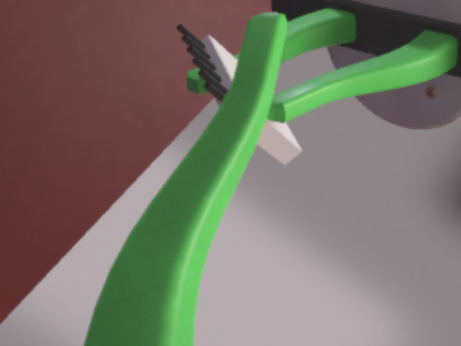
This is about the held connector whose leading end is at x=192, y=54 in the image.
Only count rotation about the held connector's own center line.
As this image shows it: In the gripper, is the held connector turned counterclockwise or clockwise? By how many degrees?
clockwise, 29.0°
